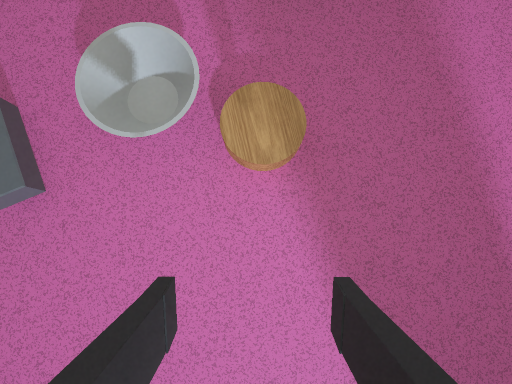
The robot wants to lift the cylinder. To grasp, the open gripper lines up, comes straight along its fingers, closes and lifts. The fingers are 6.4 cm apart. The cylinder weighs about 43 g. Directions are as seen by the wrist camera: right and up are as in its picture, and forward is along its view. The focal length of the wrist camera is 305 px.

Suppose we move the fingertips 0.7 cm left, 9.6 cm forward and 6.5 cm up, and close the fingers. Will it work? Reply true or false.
false

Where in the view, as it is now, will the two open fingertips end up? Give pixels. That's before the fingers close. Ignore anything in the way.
[201, 165] and [289, 165]

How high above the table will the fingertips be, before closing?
2.1 cm
